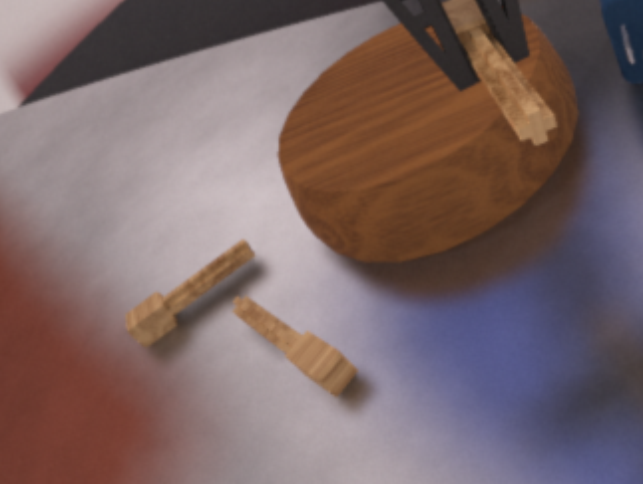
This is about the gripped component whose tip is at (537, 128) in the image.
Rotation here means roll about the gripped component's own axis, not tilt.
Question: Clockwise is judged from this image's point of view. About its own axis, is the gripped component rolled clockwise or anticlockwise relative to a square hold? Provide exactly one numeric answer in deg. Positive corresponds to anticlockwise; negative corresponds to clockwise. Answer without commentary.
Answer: -8
